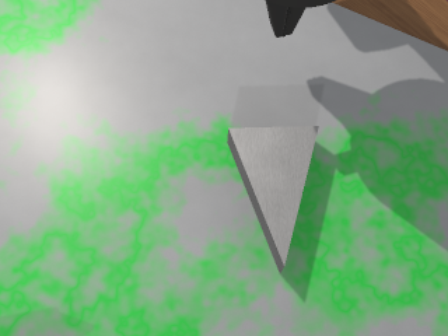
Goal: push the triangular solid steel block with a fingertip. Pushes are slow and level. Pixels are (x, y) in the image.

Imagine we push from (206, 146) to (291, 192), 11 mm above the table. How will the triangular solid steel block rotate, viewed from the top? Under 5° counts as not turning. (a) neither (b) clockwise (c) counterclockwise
a
